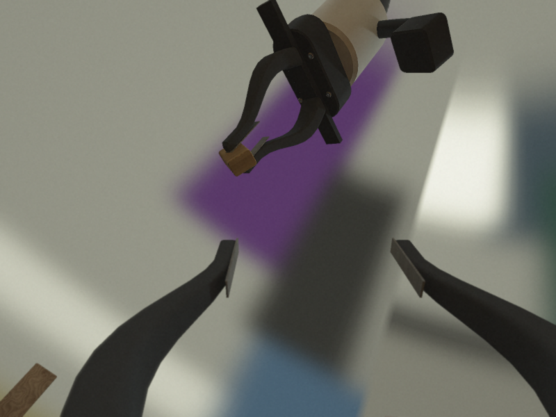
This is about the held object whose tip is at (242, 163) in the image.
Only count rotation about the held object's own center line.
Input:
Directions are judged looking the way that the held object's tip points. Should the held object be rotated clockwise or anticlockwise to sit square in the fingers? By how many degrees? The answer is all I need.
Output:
5° clockwise
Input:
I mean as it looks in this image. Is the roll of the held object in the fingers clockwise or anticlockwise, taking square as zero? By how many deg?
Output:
5° clockwise
